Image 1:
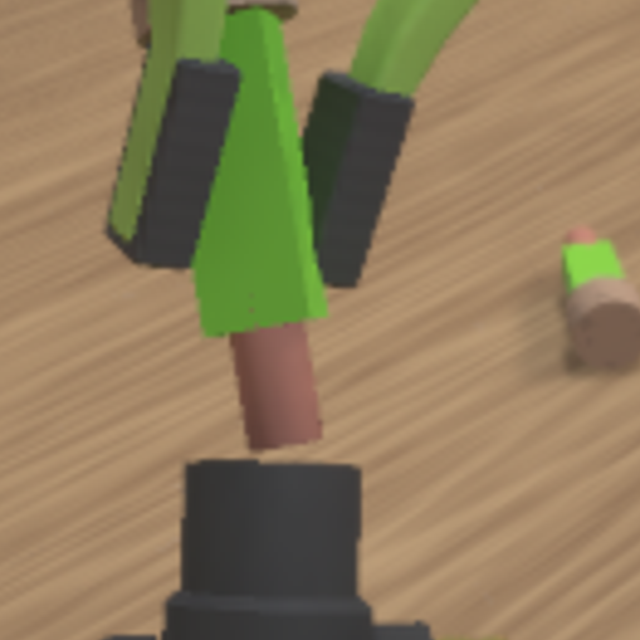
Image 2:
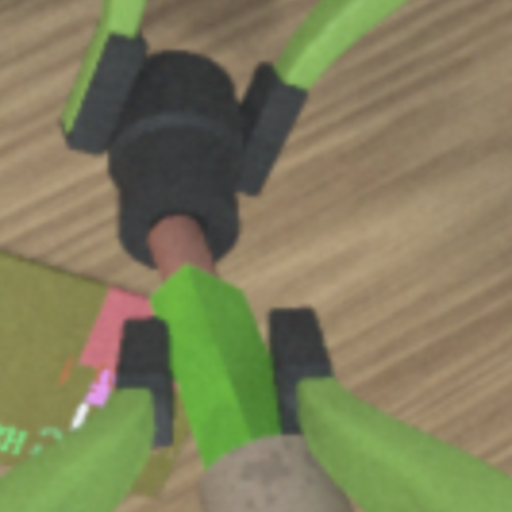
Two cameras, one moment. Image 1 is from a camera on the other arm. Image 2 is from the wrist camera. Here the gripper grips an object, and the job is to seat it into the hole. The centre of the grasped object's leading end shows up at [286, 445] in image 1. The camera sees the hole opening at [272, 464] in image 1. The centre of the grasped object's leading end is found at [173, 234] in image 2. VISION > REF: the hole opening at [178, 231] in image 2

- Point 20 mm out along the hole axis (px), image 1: [278, 254]
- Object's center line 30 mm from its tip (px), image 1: [233, 126]
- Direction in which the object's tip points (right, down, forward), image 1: [0.17, 0.98, 0.06]
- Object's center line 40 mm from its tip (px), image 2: [266, 483]
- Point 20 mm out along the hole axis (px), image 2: [184, 347]
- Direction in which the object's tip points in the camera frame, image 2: [-0.19, -0.66, 0.72]
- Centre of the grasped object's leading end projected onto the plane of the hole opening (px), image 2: [173, 224]
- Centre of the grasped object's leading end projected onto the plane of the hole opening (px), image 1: [285, 464]
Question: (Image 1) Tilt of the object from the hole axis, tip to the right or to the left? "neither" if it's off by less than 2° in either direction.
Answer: Right
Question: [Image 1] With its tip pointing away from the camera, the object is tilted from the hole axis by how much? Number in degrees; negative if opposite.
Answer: 7
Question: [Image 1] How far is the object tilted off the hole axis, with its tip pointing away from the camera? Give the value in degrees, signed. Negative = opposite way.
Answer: 7
